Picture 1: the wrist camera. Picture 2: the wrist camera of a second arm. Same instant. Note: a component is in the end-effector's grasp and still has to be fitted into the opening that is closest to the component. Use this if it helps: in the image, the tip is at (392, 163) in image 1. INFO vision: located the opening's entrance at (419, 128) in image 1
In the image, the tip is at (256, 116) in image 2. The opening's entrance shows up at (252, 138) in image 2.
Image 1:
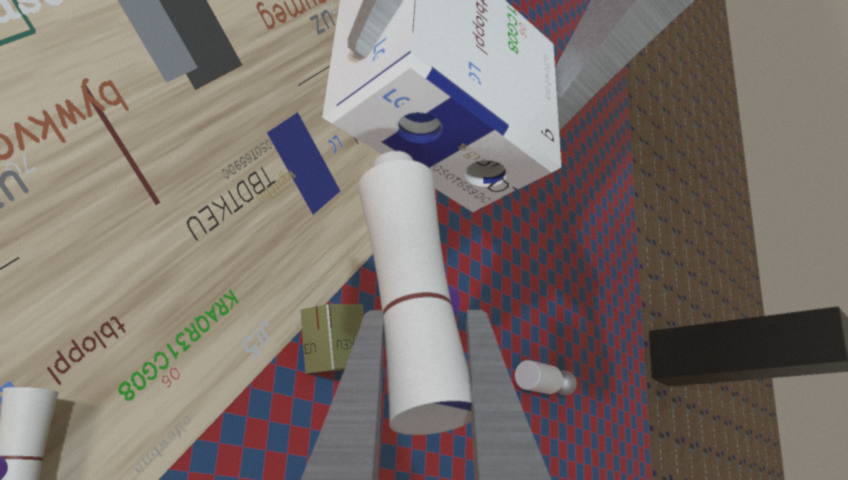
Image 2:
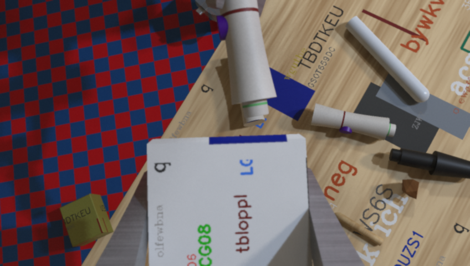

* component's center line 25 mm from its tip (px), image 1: (408, 255)
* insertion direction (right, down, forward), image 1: [0.05, -0.85, 0.53]
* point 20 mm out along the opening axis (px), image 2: (250, 84)
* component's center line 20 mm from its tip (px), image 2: (248, 63)
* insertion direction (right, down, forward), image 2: [0.04, 0.99, -0.10]
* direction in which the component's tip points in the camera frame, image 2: [0.17, 0.98, 0.05]
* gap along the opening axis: 9 mm
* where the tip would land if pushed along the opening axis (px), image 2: (257, 139)
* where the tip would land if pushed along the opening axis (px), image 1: (395, 133)

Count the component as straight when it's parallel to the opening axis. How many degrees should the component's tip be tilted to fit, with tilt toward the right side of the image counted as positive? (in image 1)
11°

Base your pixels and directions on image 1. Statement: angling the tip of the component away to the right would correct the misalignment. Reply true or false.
true

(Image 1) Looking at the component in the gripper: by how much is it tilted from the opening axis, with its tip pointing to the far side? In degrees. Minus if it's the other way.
1

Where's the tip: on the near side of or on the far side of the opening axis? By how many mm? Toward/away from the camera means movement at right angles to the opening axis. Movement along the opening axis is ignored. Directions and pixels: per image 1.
3 mm to the far side

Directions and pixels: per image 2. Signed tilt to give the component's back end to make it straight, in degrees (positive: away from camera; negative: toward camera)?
+9°

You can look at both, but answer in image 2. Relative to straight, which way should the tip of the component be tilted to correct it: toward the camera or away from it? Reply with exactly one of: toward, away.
toward
